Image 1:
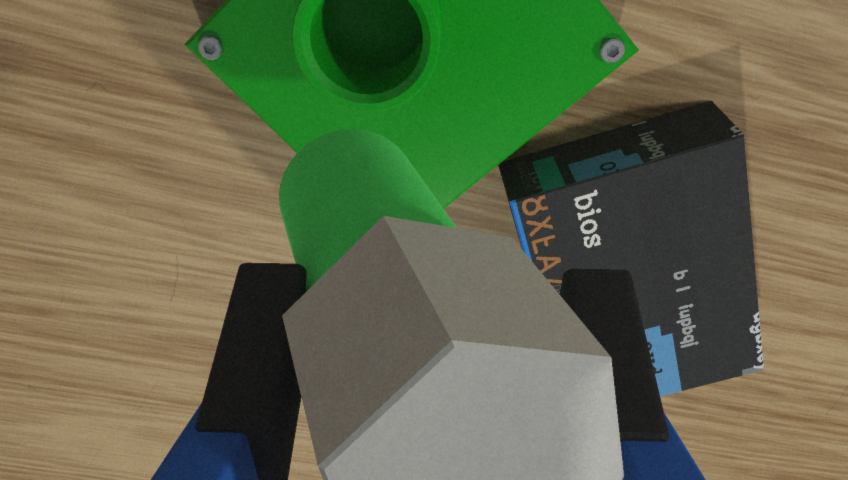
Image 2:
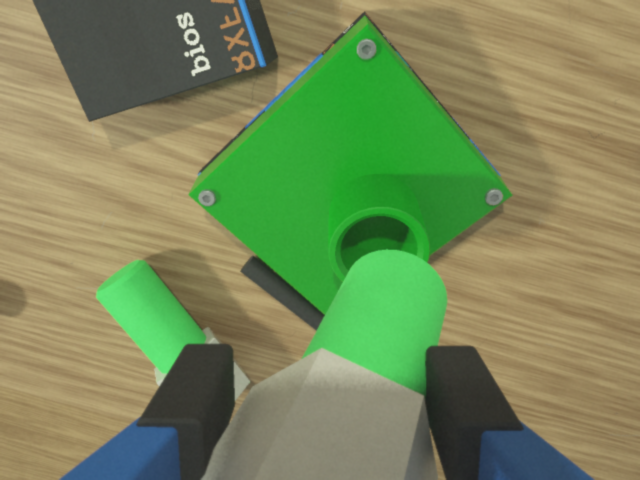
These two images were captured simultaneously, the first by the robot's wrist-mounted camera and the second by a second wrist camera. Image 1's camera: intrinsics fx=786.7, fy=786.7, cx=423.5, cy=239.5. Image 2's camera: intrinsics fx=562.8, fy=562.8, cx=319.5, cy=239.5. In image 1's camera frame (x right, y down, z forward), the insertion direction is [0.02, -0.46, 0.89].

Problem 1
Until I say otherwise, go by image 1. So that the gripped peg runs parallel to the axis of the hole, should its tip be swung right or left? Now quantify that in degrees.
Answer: 17° right

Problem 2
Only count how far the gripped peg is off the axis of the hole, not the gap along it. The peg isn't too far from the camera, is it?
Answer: Yes, it is.

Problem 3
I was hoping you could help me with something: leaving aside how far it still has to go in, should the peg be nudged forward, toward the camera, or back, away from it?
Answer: forward

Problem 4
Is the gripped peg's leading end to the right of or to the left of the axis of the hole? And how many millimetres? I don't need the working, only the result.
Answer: 5.4 mm right

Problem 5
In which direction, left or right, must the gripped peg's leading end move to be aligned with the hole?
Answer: Left

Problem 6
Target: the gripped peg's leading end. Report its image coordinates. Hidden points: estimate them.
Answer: [346, 190]

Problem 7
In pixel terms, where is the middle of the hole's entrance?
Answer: [365, 41]

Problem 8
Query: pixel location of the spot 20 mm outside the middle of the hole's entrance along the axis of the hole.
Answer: [357, 62]

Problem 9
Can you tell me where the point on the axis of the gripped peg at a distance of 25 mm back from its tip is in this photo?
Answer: [376, 252]

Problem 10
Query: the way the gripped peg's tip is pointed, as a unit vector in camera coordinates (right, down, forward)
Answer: [-0.28, -0.45, 0.85]

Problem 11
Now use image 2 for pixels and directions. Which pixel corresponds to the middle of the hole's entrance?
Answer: [379, 253]

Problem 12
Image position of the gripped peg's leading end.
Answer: [396, 291]

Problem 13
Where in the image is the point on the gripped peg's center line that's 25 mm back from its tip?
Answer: [373, 352]

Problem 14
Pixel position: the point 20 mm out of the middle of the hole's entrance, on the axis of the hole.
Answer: [384, 285]

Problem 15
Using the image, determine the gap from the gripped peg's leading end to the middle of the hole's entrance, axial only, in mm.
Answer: 47.8

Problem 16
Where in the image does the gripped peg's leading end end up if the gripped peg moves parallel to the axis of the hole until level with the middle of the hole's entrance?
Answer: [381, 207]

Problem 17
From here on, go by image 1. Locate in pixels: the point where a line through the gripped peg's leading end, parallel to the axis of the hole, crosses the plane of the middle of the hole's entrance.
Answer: [367, 112]

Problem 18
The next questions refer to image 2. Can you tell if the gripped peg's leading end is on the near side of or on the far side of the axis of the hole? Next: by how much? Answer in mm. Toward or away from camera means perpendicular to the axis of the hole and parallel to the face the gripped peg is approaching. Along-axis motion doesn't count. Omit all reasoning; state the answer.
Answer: 16.9 mm to the near side
